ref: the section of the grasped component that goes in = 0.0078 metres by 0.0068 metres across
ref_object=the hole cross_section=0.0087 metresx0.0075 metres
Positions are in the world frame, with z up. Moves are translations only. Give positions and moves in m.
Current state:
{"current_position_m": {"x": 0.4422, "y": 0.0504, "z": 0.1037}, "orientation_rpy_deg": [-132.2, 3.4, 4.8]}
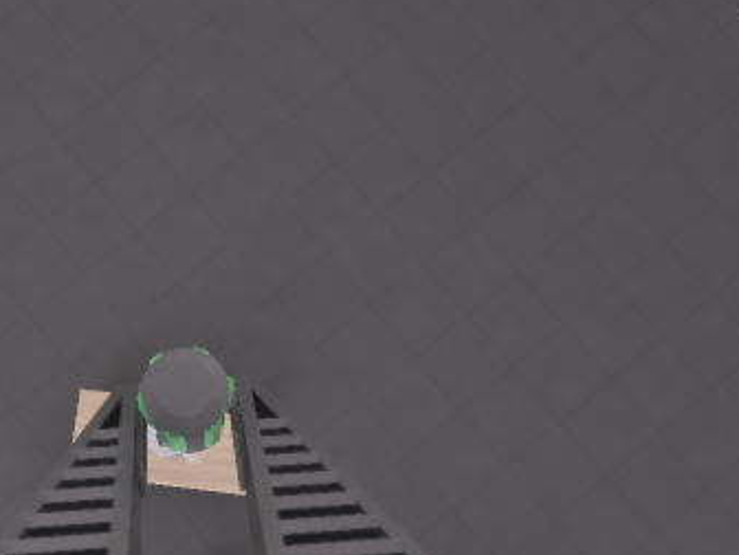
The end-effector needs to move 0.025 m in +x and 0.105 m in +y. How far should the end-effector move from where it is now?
{"x": 0.0250, "y": 0.1050, "z": 0.0000}
